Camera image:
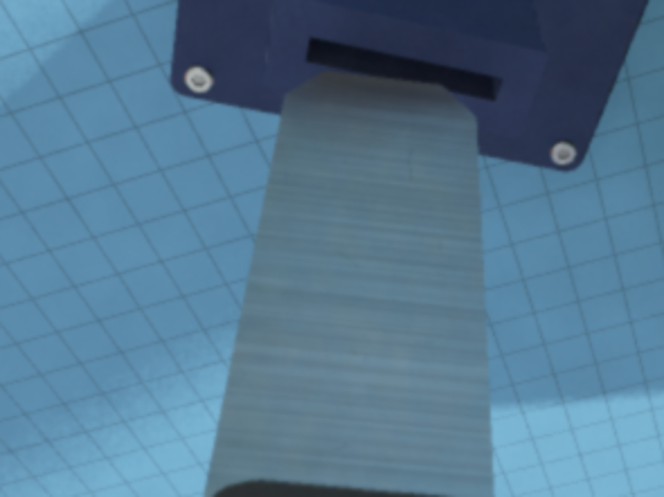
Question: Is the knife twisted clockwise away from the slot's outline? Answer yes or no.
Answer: No
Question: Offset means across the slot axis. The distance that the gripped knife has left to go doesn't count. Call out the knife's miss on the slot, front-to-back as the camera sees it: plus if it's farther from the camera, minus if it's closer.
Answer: +0.7 mm
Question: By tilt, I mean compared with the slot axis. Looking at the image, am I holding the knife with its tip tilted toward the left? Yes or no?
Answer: No
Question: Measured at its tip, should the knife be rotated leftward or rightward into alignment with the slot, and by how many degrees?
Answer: Leftward, 3°
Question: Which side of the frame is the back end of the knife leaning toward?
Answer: Left
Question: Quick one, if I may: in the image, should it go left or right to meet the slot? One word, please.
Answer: right
